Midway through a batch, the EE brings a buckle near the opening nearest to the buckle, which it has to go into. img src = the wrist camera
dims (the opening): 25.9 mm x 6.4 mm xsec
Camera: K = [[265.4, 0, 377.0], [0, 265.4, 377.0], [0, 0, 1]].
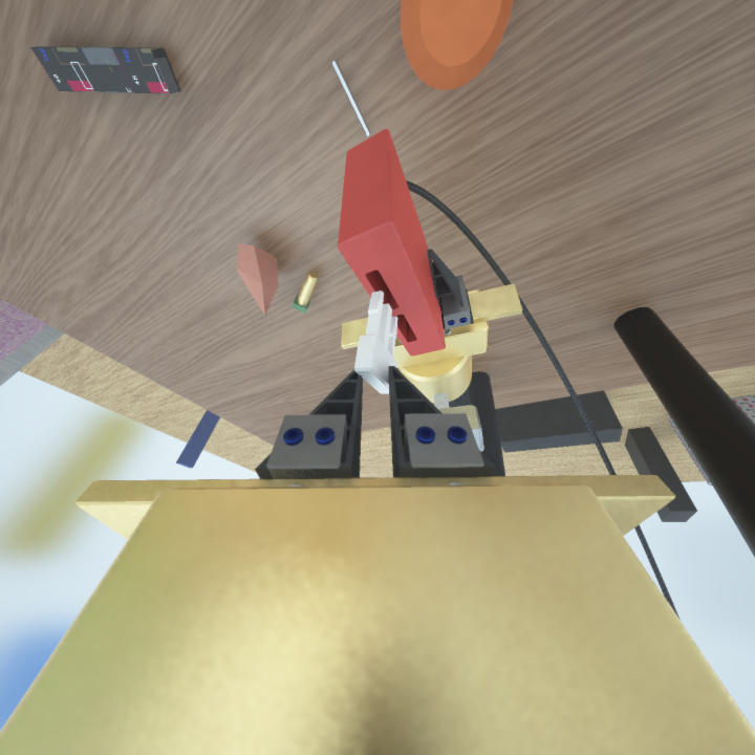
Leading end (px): (385, 306)
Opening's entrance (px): (383, 292)
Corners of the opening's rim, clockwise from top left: (364, 274), (377, 269), (399, 307), (387, 311)
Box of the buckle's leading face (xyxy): [371, 290, 398, 320]
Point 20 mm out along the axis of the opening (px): (383, 326)
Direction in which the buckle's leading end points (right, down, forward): [0.12, -0.92, 0.36]
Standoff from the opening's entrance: 3 mm
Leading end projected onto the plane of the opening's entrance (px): (385, 302)
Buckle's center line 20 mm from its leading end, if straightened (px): (386, 341)

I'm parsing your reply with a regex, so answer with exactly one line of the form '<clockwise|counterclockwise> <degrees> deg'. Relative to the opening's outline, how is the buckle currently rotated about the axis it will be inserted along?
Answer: clockwise 2.5 deg

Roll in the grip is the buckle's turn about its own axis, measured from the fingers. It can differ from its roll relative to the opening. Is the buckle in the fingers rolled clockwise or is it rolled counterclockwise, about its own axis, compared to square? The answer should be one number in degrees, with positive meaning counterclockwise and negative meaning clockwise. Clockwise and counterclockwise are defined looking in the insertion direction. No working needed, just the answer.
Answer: 22.5

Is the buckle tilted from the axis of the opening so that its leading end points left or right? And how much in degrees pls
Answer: 7.0° right

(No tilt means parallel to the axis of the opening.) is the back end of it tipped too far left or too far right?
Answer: left

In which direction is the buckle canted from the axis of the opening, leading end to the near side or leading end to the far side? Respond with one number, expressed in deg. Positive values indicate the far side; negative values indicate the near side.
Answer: -5.2

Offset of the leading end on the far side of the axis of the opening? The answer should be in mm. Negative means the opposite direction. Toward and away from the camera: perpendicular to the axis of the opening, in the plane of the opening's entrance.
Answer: 7

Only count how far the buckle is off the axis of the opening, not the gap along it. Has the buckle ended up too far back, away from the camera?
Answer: Yes
